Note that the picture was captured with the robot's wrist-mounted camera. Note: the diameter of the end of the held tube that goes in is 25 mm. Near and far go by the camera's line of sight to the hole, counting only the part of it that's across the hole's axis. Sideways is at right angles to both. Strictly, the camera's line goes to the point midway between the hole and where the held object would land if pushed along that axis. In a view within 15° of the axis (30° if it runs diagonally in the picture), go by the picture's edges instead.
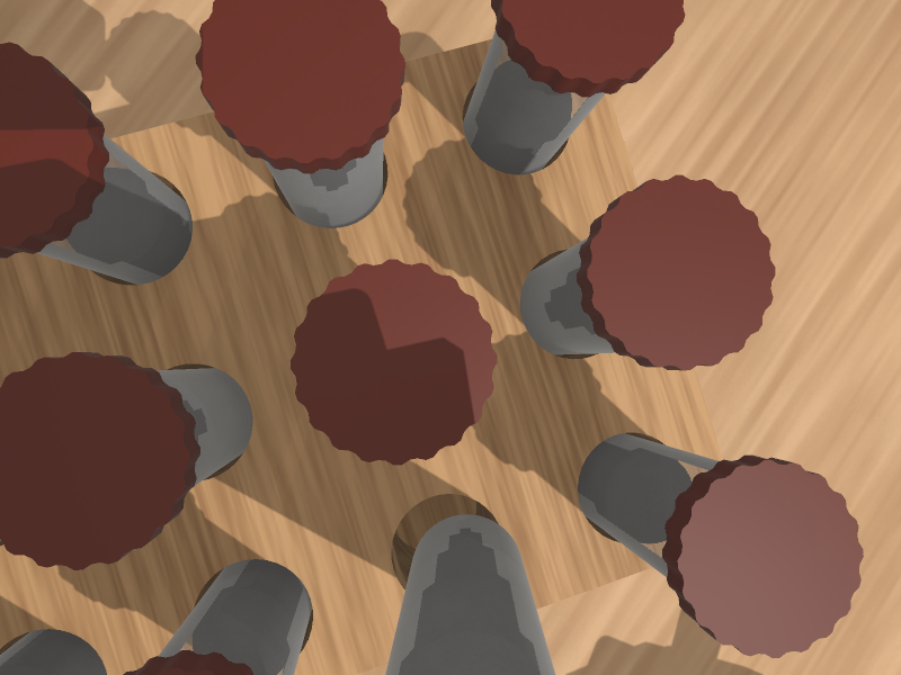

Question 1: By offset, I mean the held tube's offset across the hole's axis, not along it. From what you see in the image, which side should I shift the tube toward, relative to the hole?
The left

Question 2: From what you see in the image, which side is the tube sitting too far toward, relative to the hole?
The right

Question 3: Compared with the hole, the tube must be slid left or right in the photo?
Left

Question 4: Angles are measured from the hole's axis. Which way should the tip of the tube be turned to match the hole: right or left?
Left

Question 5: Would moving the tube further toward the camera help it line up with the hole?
Yes

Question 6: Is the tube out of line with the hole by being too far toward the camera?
No

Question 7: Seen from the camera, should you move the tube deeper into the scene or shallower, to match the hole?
Shallower
